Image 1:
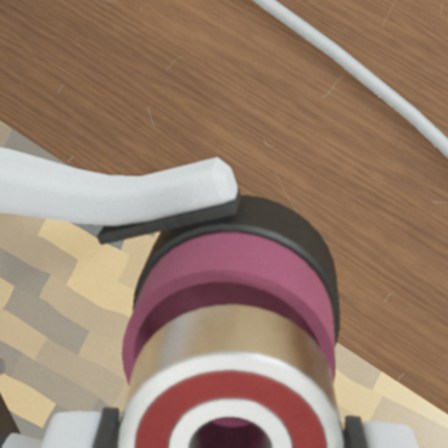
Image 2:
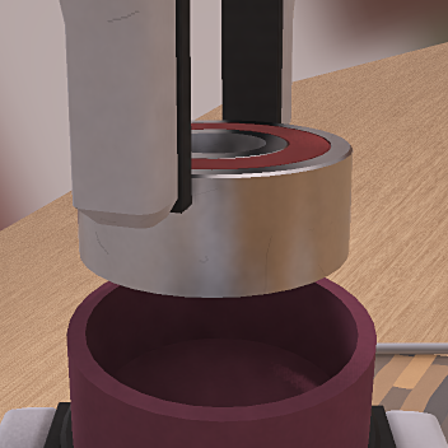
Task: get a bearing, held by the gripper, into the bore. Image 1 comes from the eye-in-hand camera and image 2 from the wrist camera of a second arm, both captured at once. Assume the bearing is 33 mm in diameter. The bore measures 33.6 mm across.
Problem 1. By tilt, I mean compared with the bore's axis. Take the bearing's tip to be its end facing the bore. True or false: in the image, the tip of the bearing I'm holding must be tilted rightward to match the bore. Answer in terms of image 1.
True

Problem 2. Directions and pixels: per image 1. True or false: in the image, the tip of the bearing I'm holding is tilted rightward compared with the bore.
False

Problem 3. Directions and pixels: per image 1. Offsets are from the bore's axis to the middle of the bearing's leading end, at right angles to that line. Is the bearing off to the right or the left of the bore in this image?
The right

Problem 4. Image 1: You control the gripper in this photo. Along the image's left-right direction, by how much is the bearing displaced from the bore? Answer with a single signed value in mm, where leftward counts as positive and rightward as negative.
-1.6 mm

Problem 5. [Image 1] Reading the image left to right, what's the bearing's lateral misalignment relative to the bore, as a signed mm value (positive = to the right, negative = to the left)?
+1.6 mm

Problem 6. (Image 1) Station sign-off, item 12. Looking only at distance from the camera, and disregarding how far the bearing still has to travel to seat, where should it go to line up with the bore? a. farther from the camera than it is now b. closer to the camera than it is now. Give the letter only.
a

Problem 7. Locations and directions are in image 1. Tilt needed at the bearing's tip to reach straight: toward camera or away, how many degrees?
Toward, 3°
